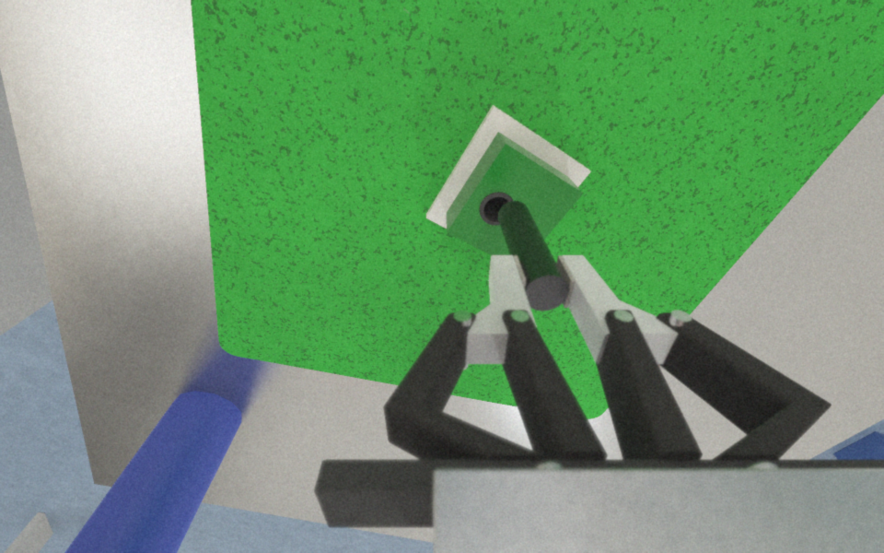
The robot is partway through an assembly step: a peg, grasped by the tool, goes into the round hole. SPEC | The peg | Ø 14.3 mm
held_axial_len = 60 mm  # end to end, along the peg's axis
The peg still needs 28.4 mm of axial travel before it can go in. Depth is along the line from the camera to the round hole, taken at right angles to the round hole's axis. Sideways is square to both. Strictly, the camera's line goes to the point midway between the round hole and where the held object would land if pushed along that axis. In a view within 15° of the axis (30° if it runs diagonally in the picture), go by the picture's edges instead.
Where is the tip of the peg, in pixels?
[513, 215]

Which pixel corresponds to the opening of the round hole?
[497, 209]

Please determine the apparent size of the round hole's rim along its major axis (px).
28 px

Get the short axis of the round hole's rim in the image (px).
24 px

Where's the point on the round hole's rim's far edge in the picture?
[501, 221]

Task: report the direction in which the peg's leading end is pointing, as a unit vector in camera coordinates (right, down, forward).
[0.00, -0.55, 0.84]

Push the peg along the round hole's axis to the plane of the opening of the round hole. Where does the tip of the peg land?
[504, 192]

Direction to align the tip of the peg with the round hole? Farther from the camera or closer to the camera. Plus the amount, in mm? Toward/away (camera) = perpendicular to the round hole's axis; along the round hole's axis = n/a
farther, 7.9 mm

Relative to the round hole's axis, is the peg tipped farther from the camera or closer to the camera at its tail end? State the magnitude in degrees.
0°
